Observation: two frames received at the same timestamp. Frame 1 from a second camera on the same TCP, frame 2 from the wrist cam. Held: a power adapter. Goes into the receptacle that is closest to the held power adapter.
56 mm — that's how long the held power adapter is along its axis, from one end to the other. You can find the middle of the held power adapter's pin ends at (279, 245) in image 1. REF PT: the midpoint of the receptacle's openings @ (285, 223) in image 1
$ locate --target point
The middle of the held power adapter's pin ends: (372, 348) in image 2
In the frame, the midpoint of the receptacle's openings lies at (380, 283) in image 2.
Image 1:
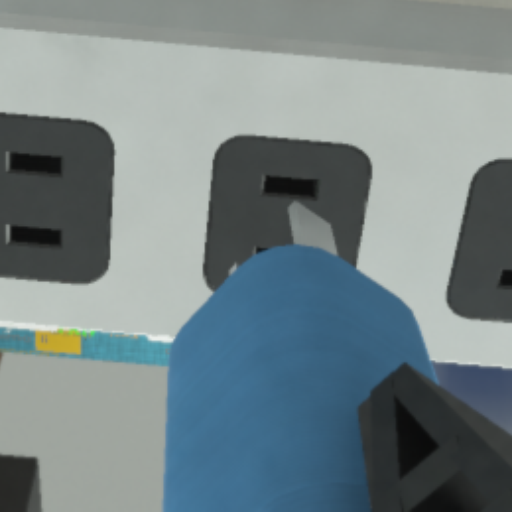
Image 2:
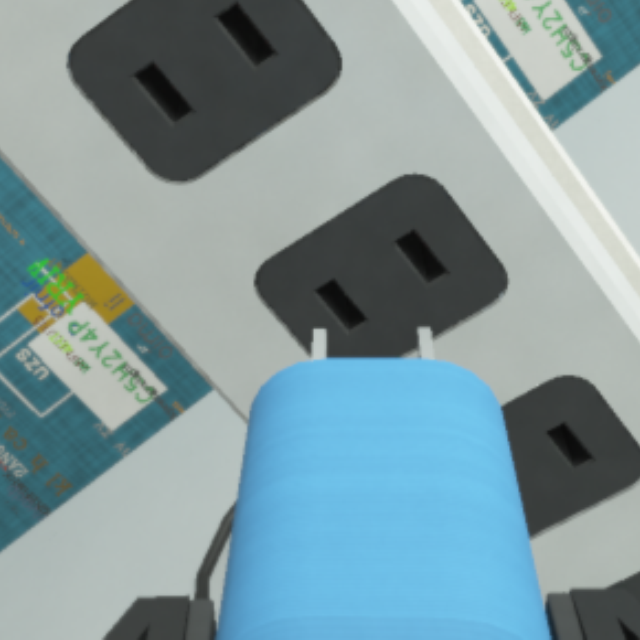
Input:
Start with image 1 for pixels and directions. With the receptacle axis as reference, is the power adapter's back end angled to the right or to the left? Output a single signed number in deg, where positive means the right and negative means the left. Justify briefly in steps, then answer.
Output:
Tip at (279, 245)
30 mm back along its center line: (302, 409)
If it were straight, that would be at (286, 410)
The difference has a component of 16.3 px to the right
At about 9.28 px/mm, that's 16.3 / 9.28 = 1.8 mm
Its back end leans asin(1.8 / 30) = 3° that way, so its tip points to the left
=> 3
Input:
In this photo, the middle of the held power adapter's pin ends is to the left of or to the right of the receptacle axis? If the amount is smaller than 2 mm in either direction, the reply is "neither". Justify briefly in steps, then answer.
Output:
Tip at (279, 245), receptacle at (285, 223)
Gap along the axis ≈ 10.1 mm
Pushed straight in, it lands at (277, 205)
Its miss has a component of 6.9 px to the left
Scale that way ≈ 6.73 px/mm
Offset = 6.9 / 6.73 = 1.0 mm
=> neither
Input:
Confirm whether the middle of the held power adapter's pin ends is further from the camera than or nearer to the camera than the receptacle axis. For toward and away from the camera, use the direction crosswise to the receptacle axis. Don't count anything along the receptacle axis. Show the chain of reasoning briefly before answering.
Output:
Image 1: tip at (279, 245), receptacle at (285, 223)
Image 2: tip at (372, 348), receptacle at (380, 283)
Let g be the gap along the axis, d the offset away from image 1's camera, and s the offset to the right in image 1
s ≈ -1.0 mm
In image 1 it looks 2.9 mm out along the axis: 0.56 g + 0.83 d + 0.01 s = 2.9
In image 2 it looks 7.8 mm out along the axis: 0.54 g - 0.51 d - 0.67 s = 7.8
Solving: g = 10.1 mm, d = -3.3 mm
=> nearer
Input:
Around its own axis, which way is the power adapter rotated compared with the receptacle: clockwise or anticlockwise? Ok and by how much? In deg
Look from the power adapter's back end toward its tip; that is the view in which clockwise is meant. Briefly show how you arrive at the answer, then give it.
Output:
Across its tip, its midline runs from (246, 279) to (312, 210)
Matched to the receptacle, that would run from (273, 288) to (284, 201)
So it's rolled about 34° clockwise
=> 34° clockwise
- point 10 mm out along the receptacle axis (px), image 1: (287, 264)
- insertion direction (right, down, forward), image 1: [0.03, -0.38, 0.92]
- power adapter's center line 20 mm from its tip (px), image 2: (375, 456)
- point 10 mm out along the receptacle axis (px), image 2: (386, 327)
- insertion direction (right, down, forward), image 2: [0.03, -0.38, 0.92]
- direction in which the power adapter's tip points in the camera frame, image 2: [0.07, -0.35, 0.94]
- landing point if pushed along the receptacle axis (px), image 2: (367, 303)
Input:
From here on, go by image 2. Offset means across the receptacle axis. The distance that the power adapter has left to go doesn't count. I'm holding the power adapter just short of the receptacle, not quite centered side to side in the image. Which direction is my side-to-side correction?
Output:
Rightward.
